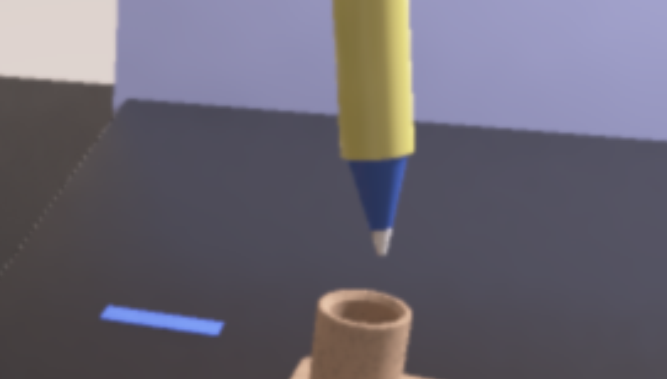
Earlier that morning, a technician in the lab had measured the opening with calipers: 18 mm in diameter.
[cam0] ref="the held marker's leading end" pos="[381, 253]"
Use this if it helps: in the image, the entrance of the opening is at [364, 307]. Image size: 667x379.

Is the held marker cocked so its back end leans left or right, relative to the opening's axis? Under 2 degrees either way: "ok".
Left
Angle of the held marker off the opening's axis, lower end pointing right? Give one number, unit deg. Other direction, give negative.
+10
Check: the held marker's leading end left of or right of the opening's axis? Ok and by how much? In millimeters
Right, 2 mm
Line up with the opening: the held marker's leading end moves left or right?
Left
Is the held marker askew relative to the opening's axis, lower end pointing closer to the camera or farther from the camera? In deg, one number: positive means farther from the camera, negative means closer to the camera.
-5
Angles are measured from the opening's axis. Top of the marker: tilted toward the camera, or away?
Away
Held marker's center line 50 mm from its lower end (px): [372, 52]
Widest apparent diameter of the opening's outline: 70 px
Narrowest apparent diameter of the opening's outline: 27 px
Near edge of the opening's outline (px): [362, 321]
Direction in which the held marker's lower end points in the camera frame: [0.13, 0.93, 0.34]
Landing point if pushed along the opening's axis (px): [373, 311]
